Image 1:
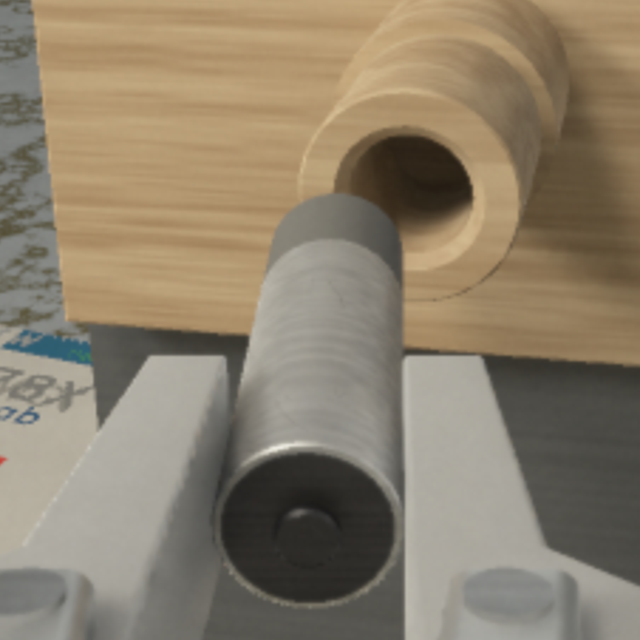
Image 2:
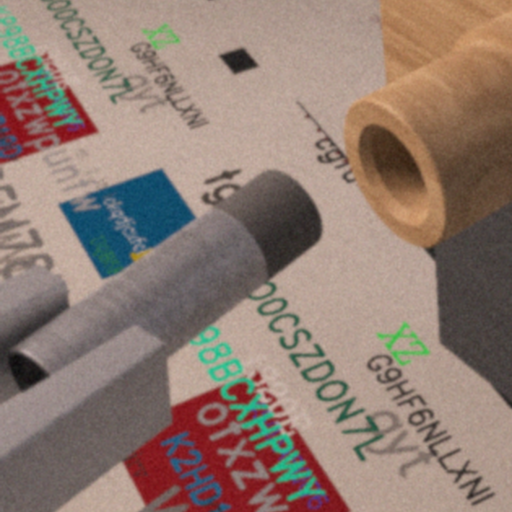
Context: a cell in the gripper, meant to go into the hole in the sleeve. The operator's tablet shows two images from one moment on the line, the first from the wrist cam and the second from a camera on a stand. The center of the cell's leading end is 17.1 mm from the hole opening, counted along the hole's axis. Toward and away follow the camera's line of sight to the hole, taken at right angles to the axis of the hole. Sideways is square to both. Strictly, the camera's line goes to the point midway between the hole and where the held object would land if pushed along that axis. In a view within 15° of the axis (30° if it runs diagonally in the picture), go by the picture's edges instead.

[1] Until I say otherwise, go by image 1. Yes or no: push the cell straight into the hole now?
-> No. Swing the cell's tail end 9° left and 5° away from the camera, pivoting on its leading end. Shift the cell 4.3 mm right and 2.1 mm toward the camera. Then push it straight in.
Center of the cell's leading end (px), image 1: (337, 254)
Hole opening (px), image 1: (408, 199)
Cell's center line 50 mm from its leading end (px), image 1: (307, 530)
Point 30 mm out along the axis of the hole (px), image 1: (354, 310)
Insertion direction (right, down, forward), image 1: [0.18, -0.33, 0.92]
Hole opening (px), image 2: (392, 175)
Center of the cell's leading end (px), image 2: (291, 206)
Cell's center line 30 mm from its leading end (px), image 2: (149, 311)
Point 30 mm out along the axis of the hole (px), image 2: (240, 258)
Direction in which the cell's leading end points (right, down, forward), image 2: [0.60, -0.53, 0.60]
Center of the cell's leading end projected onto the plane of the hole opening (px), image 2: (375, 162)
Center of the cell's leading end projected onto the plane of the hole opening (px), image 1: (369, 196)
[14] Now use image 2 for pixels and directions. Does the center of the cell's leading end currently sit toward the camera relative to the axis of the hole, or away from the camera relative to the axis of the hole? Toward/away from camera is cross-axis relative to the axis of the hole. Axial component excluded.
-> Away
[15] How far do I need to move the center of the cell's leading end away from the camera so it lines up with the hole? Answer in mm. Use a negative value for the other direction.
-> -3.4
